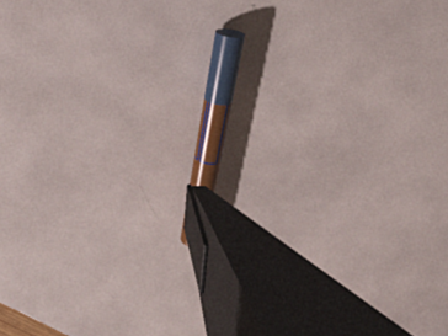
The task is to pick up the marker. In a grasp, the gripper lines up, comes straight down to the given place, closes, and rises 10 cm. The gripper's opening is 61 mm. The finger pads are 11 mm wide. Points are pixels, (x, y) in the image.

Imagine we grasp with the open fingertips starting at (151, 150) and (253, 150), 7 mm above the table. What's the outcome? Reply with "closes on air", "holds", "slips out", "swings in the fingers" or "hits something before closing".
holds
